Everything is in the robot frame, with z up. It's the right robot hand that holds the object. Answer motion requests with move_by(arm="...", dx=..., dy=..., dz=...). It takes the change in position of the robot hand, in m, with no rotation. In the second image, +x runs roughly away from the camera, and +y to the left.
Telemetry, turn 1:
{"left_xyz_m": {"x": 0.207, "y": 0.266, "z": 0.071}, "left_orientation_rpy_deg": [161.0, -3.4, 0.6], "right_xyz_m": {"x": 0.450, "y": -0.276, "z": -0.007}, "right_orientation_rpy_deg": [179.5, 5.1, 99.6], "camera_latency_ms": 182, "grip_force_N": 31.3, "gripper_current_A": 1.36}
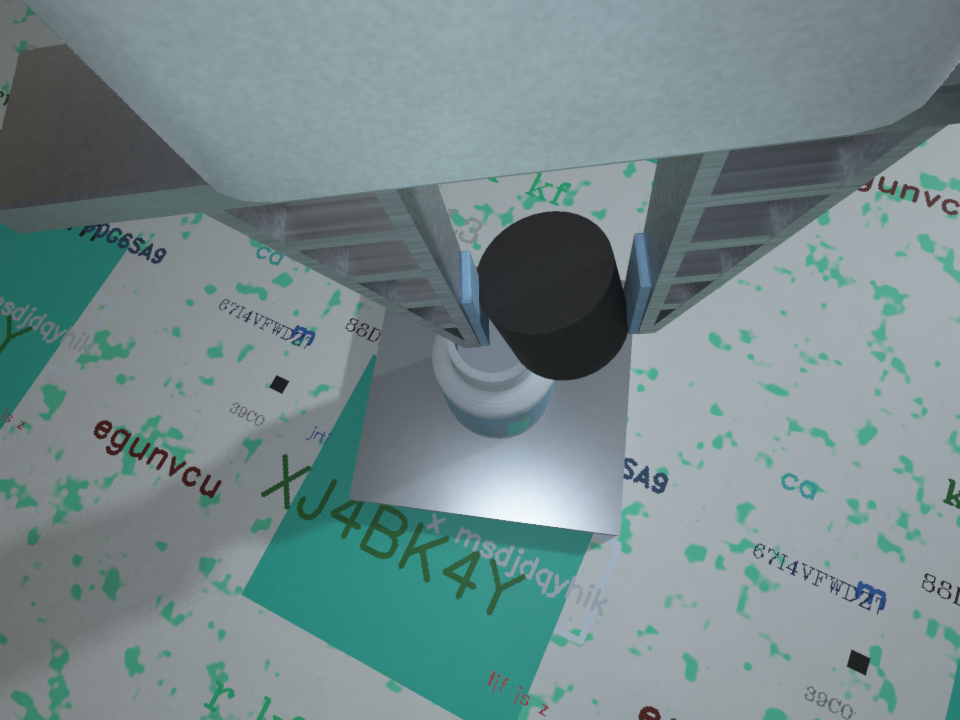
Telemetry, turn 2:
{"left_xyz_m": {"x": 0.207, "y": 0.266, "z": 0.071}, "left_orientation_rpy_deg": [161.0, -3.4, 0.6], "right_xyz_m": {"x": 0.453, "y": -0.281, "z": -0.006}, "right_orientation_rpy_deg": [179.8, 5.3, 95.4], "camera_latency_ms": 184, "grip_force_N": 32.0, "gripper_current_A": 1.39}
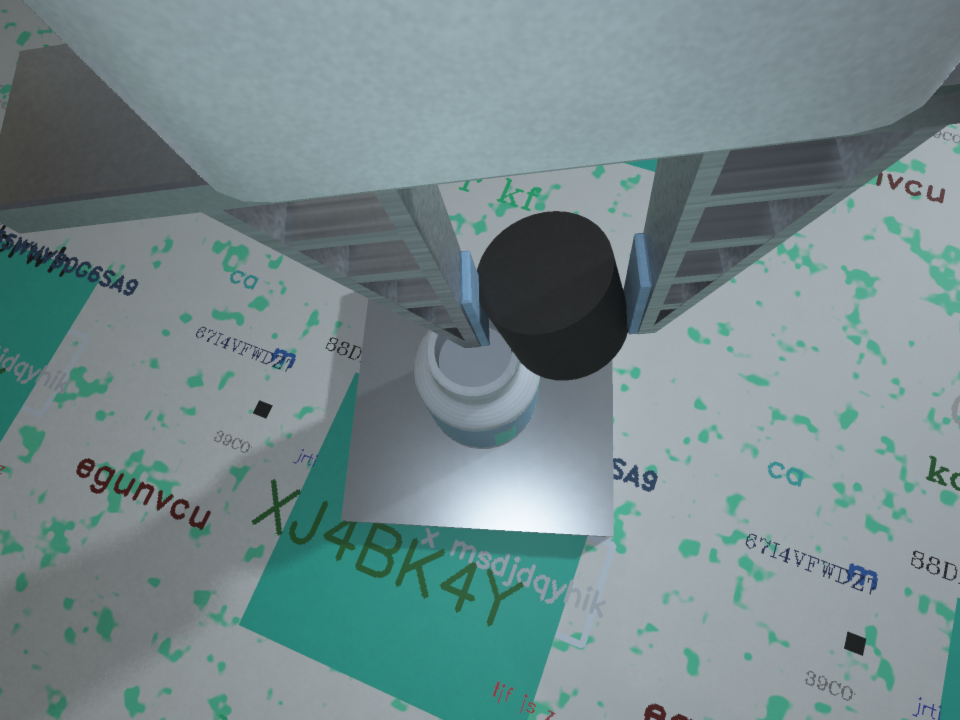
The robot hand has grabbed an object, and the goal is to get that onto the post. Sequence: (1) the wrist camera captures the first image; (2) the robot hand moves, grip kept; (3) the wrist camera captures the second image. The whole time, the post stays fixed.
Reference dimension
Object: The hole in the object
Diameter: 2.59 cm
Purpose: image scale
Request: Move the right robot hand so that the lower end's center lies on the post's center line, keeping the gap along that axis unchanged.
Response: move_by(arm="right", dx=-0.005, dy=0.023, dz=0.000)
